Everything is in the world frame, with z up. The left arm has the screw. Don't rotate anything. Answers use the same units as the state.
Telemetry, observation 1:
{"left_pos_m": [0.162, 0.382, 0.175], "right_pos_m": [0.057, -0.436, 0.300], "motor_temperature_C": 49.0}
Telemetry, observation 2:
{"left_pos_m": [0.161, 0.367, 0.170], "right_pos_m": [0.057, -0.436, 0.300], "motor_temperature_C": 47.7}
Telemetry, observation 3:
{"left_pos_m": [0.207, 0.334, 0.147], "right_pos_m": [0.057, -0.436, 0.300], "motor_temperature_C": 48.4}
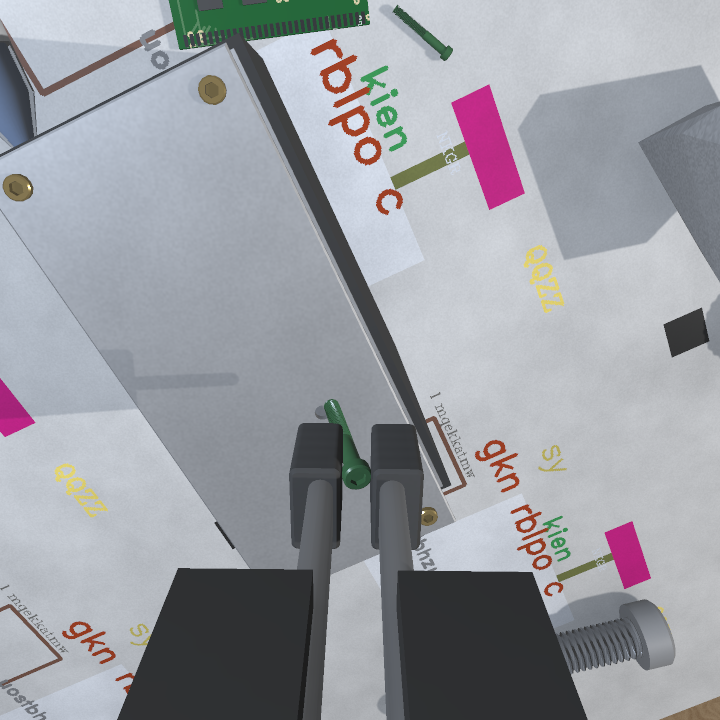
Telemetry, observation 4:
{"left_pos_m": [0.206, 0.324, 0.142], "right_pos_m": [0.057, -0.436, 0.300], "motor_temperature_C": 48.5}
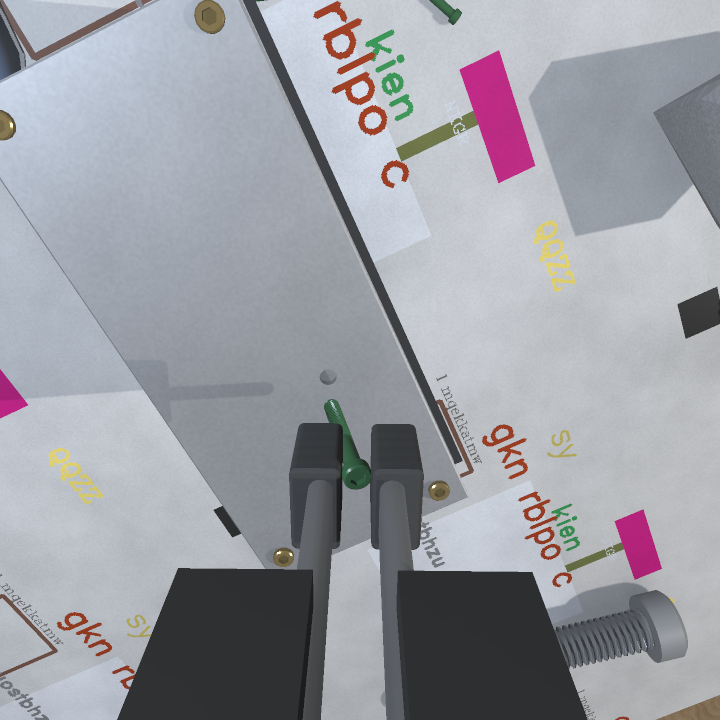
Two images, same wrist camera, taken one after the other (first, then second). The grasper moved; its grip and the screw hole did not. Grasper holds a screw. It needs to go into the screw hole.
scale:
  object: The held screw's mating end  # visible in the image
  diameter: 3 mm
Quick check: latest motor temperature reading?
48.5 C
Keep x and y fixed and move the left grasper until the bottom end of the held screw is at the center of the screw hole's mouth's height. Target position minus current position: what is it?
[0.000, 0.000, -0.008]
